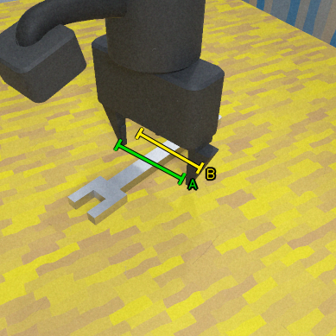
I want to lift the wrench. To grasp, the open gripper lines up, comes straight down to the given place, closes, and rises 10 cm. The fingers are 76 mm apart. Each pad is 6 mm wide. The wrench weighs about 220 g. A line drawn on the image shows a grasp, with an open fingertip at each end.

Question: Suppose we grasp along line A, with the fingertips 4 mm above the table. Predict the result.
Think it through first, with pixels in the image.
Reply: Open fingertips: (118, 144) and (181, 178)
Way in: clear.
The fingers overlap it by 5 mm from their tips.
Width at the pads: 14 mm
Once gripped, the pads press on it head-on.
Weight: about 220 g
Center of mass: (152, 161), 1 mm horizontally from the middle of where it's gripped
The pads can hold that.
Answer: It's held firmly, and lifts cleanly.
